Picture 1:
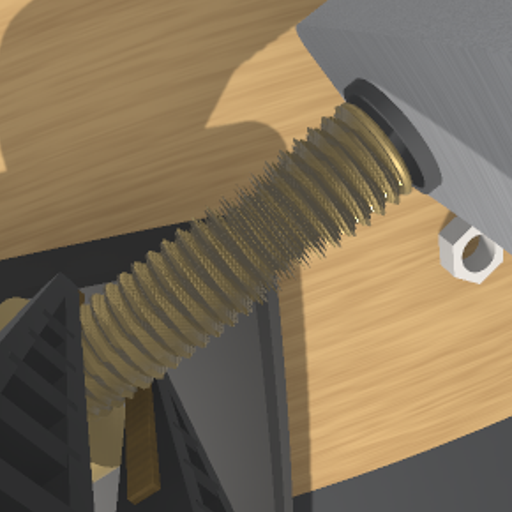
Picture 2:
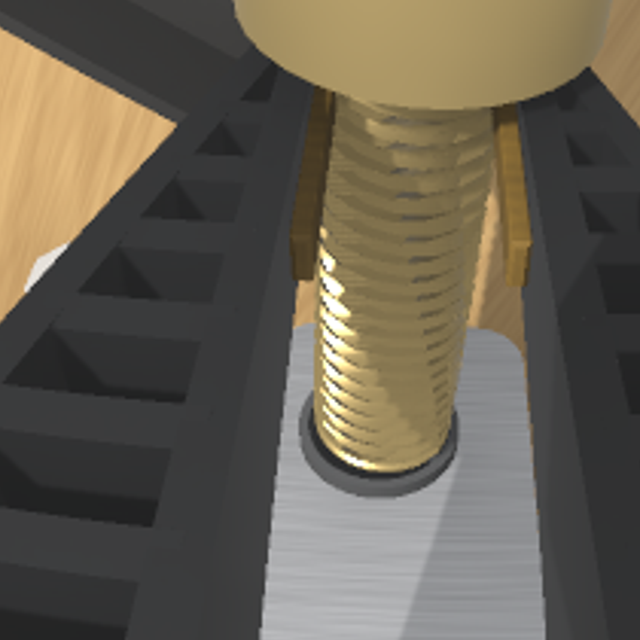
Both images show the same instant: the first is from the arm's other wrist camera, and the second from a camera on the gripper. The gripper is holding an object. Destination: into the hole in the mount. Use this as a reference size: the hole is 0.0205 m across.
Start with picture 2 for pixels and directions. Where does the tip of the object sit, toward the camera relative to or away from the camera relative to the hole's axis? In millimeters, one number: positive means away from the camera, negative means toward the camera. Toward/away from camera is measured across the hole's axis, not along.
-0.7
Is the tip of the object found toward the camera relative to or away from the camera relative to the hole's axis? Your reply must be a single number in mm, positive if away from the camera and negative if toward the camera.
-0.7
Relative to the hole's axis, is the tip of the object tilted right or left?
Left
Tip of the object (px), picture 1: (378, 146)
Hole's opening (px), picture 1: (386, 141)
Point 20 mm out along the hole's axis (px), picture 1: (299, 212)
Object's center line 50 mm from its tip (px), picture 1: (152, 317)
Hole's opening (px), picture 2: (378, 423)
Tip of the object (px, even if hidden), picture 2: (382, 419)
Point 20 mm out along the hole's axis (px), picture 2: (380, 332)
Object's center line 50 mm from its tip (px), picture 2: (406, 153)
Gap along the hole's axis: 1.8 mm
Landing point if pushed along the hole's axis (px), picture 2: (382, 427)
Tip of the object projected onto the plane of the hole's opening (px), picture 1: (386, 140)
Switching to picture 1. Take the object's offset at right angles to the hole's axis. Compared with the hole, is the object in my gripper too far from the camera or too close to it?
It's too close to the camera.
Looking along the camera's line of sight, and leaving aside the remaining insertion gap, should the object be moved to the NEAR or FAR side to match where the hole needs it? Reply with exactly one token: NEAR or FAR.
FAR
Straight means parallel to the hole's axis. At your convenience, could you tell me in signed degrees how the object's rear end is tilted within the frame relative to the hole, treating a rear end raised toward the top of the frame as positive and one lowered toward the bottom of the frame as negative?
+2°
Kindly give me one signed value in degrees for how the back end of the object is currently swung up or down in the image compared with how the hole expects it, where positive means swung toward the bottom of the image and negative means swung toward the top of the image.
-2°
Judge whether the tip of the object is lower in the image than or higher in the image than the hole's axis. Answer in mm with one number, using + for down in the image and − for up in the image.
-0.1
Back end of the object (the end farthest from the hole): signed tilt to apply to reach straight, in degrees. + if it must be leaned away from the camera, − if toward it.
2°
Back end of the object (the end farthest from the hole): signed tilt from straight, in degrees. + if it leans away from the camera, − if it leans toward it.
-2°
